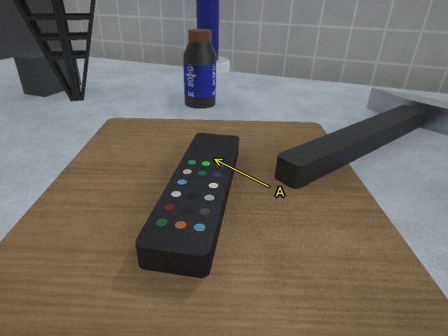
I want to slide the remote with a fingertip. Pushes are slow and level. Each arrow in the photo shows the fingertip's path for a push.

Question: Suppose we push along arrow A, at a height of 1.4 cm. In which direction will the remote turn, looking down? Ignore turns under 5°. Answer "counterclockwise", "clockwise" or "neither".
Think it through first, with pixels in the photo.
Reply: The push goes from [269, 186] to [215, 159].
In the photo, it goes mostly left.
The center of mass is at [201, 185]. Projected to the push's height, it's at [201, 180].
The push's line passes above the center of mass.
Pushing left, above the center of mass, turns it counterclockwise.
Answer: counterclockwise
